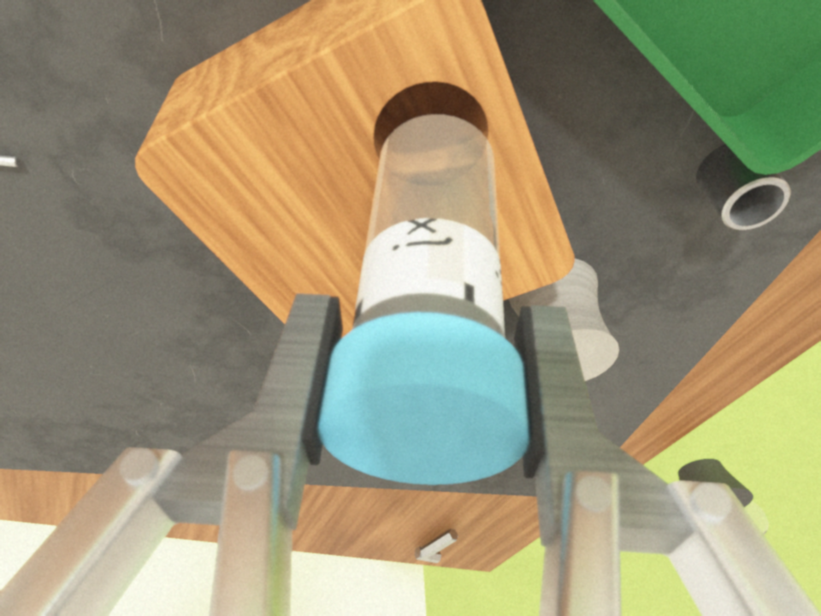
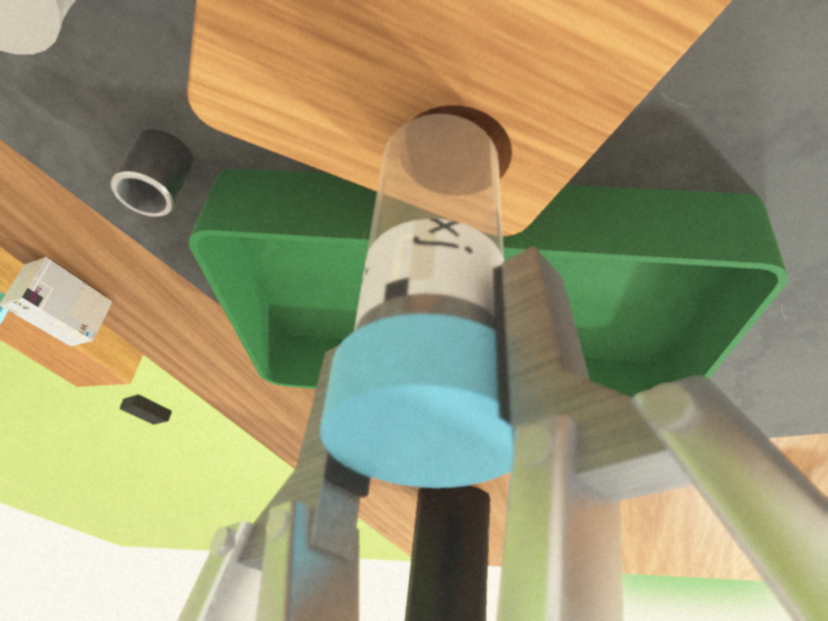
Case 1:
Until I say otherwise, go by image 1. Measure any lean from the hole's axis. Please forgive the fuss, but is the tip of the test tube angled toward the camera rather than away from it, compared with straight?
Yes

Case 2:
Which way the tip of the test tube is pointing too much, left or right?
It points too much to the right.

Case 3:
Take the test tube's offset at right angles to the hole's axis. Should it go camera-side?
Yes.

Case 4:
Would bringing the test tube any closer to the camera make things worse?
No
